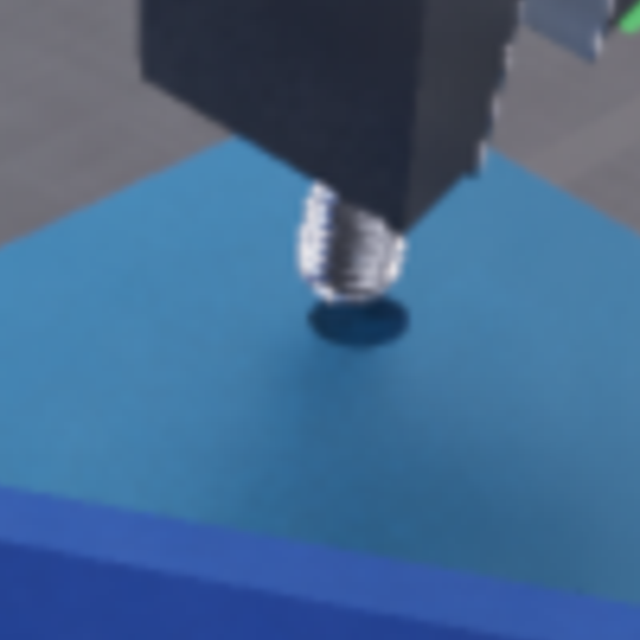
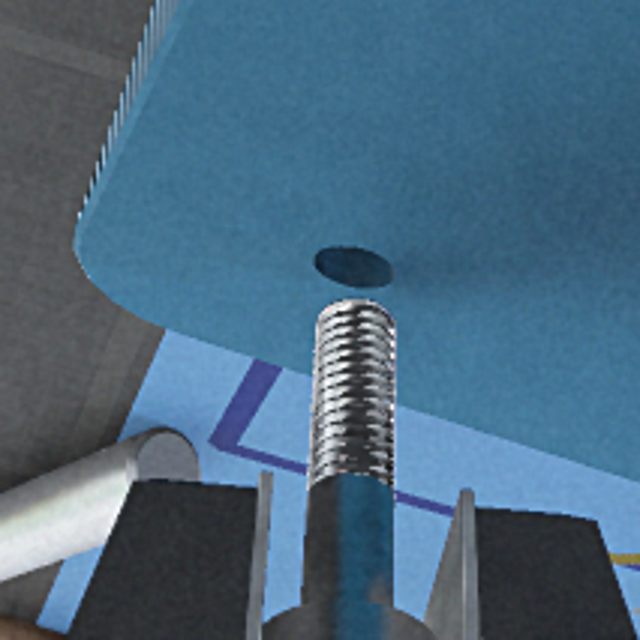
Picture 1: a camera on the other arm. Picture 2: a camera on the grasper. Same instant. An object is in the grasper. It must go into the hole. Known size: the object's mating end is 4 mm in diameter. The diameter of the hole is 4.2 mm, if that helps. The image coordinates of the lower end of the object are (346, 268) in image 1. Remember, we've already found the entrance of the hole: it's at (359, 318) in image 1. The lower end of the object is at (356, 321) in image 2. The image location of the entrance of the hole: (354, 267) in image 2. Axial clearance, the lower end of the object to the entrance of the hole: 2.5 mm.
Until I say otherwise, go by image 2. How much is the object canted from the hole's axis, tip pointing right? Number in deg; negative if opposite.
-8

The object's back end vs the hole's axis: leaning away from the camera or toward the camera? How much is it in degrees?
12° toward

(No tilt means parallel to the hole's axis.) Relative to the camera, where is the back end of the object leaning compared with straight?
Toward the camera

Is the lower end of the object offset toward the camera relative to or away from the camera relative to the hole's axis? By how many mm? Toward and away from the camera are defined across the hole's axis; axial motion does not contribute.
0.4 mm away
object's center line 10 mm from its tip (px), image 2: (349, 517)
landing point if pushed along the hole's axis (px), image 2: (365, 274)
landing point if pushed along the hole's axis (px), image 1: (342, 322)

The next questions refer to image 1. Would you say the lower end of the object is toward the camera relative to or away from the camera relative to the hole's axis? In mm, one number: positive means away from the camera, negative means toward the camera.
-0.3
